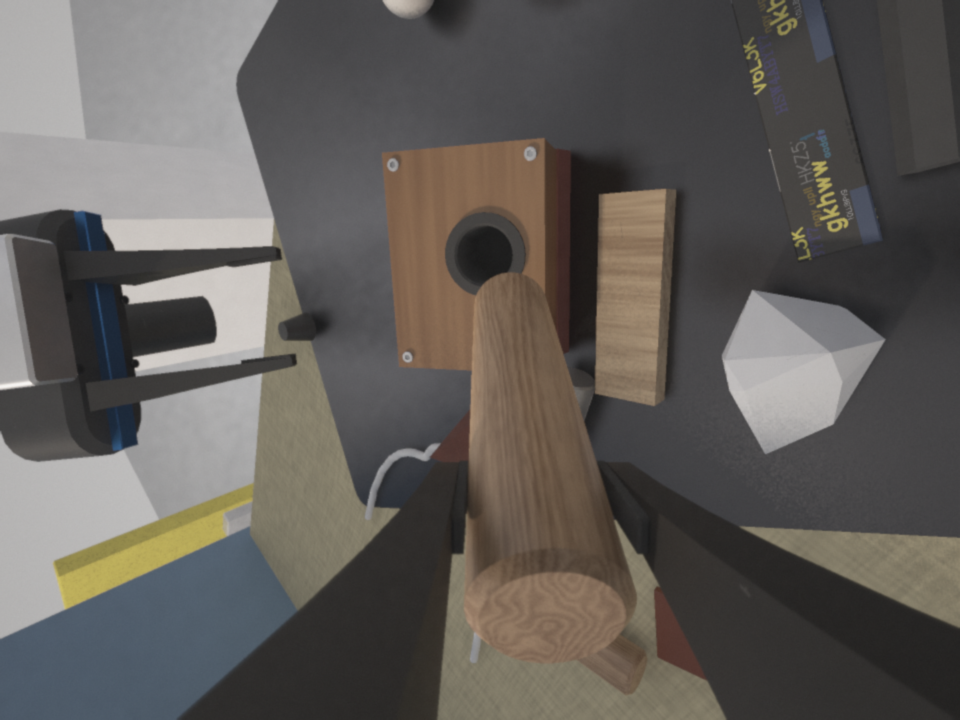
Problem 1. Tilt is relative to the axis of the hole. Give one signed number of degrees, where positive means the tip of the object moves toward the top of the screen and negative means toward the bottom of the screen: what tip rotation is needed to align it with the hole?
-14

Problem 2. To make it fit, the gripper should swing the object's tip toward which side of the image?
Right

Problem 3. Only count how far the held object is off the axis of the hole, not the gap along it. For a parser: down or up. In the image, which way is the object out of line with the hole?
down

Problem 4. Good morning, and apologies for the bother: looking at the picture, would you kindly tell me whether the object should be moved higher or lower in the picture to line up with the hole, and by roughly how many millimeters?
Higher, by 13.0 mm

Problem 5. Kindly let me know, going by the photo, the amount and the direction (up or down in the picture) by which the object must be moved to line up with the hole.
Up, 13.0 mm

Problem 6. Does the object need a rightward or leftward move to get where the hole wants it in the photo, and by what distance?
Leftward, 23.2 mm
